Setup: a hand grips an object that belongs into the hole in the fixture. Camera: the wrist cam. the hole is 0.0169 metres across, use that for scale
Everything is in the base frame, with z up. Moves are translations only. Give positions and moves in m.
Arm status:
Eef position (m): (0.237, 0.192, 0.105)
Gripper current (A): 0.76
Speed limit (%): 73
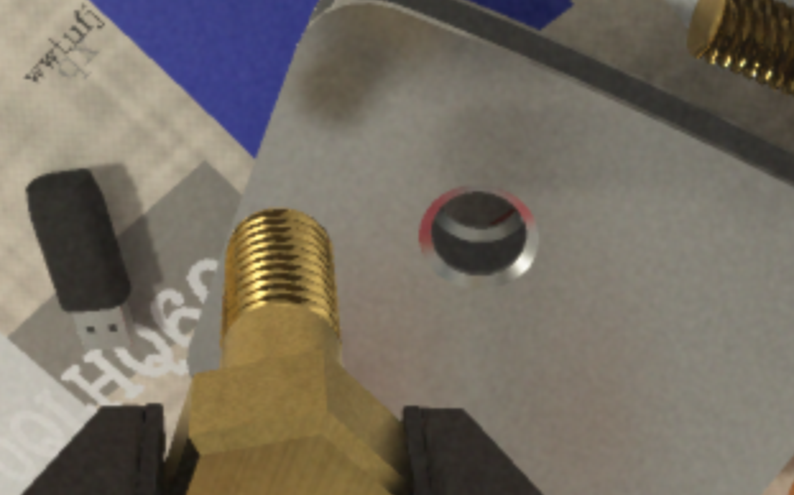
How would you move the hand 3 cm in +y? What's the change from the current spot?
(0.000, 0.030, 0.000)
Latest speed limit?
73%
